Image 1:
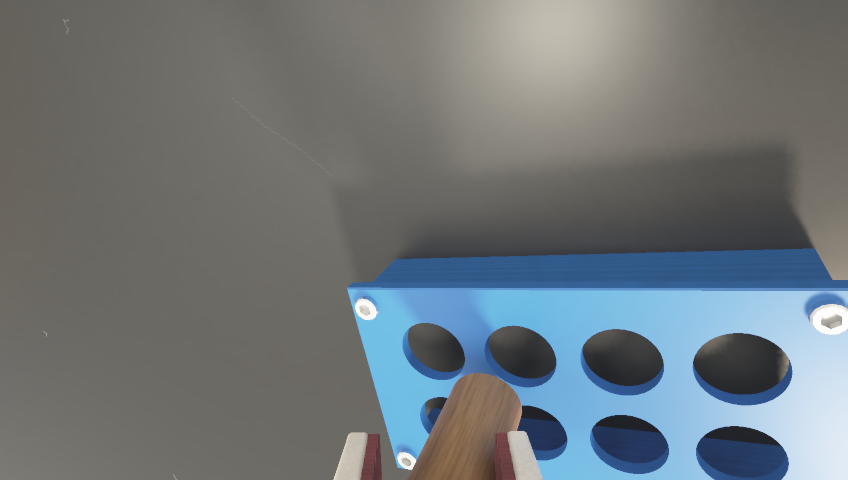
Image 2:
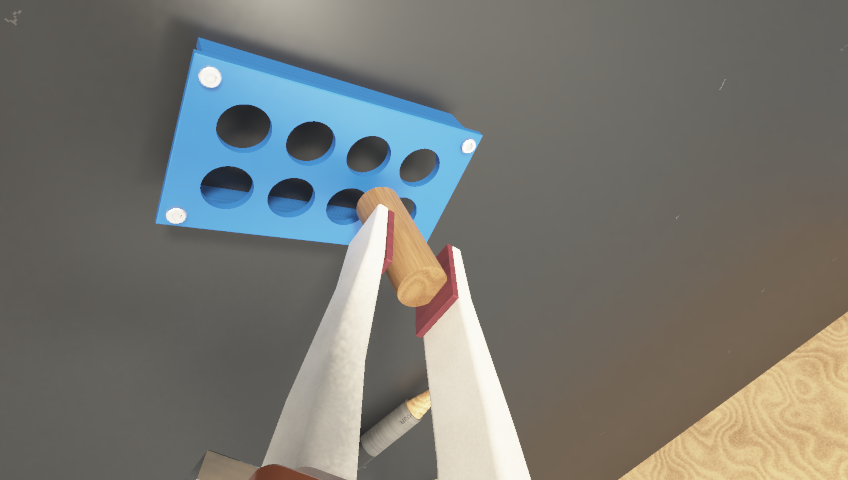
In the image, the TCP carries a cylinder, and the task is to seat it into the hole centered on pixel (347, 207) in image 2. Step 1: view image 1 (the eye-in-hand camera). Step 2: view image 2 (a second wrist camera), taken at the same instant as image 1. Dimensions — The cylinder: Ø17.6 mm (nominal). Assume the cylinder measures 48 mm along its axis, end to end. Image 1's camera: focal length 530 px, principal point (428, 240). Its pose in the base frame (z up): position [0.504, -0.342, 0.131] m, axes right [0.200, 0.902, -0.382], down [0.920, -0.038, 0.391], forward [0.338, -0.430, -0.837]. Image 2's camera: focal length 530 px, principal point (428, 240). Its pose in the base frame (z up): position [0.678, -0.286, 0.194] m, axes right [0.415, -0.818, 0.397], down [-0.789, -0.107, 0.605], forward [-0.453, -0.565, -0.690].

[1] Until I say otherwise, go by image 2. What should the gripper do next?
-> Shift the cylinder 10.7 mm to the left. Then guide it straight in.
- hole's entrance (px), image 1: (519, 357)
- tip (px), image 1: (486, 403)
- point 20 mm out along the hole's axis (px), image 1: (497, 411)
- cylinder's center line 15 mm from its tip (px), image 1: (468, 447)
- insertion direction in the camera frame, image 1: [0.38, -0.39, 0.84]
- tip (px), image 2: (378, 205)
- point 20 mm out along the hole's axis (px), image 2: (363, 236)
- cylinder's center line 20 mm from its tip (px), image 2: (394, 236)
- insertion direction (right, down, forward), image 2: [-0.40, -0.60, 0.69]
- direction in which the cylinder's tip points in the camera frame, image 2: [-0.37, -0.60, 0.71]
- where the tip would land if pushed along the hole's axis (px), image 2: (371, 193)
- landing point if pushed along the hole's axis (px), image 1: (495, 381)

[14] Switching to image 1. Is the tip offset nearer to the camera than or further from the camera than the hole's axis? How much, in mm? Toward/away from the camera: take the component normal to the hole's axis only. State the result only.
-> further, 10.3 mm
